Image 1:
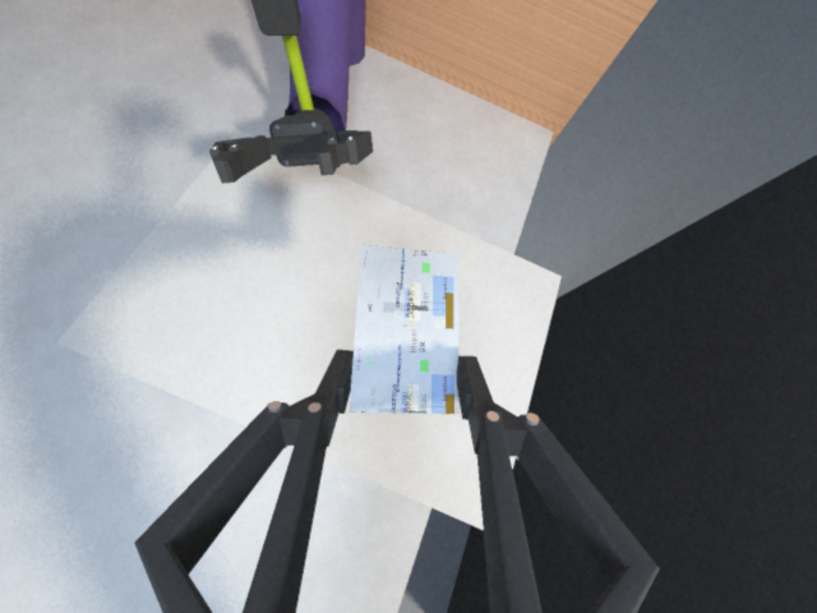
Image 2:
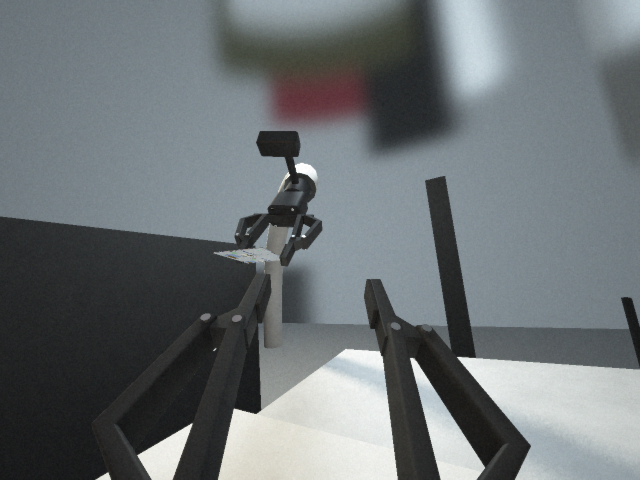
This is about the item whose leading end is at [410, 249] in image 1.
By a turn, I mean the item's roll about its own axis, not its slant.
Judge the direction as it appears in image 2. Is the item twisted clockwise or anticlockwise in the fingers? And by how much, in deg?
8° anticlockwise

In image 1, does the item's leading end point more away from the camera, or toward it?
away
